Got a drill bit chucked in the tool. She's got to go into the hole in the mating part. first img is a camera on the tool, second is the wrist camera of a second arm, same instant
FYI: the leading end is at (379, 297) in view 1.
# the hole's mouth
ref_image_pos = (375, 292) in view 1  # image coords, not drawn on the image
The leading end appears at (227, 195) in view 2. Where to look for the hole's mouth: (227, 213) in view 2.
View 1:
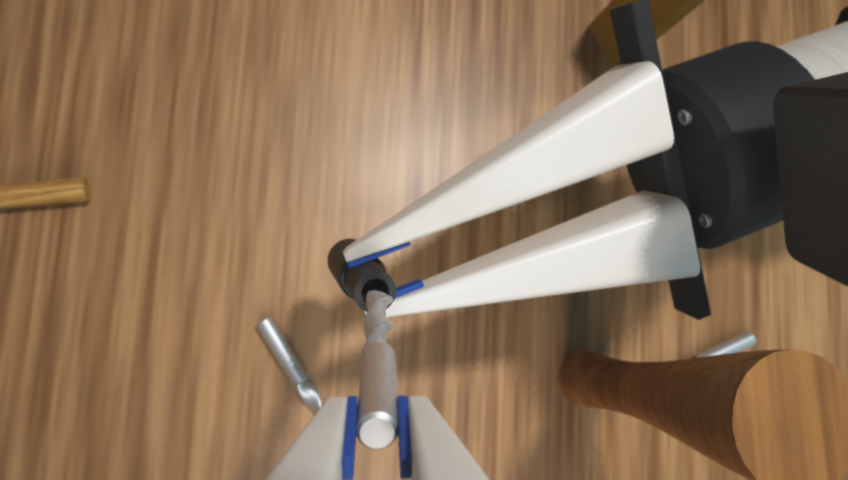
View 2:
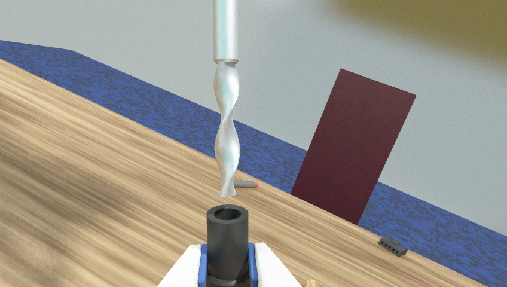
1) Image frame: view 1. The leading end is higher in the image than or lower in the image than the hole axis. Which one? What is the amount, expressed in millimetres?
0 mm
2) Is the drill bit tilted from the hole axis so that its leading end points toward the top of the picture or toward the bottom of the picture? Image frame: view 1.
up
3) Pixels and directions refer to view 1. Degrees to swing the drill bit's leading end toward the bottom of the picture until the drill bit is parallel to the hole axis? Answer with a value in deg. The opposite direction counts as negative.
4
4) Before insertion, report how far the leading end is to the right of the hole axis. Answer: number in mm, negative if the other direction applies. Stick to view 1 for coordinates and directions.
0
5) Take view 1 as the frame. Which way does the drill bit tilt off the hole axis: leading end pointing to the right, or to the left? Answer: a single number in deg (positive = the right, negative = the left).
13
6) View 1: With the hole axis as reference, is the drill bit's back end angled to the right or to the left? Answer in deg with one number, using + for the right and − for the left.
-13
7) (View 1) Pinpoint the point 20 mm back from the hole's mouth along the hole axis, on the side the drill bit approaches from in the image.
(391, 312)
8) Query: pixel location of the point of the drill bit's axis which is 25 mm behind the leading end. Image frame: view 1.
(379, 333)
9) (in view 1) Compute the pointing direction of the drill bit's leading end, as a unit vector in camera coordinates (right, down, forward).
[-0.06, -0.25, 0.97]
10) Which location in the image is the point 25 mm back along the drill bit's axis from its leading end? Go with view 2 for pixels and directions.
(226, 108)
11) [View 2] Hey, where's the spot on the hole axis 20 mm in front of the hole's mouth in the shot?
(226, 147)
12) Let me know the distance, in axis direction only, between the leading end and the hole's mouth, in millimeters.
6 mm
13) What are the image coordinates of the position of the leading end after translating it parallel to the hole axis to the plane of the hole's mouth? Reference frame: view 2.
(227, 213)
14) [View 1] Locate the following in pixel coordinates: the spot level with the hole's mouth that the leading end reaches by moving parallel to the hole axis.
(375, 291)
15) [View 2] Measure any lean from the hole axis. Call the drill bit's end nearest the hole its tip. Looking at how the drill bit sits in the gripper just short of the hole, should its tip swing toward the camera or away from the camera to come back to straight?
Its tip should swing 13° away from the camera.
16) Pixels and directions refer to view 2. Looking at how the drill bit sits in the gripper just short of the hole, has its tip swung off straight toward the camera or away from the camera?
Its tip has swung 13° toward the camera.
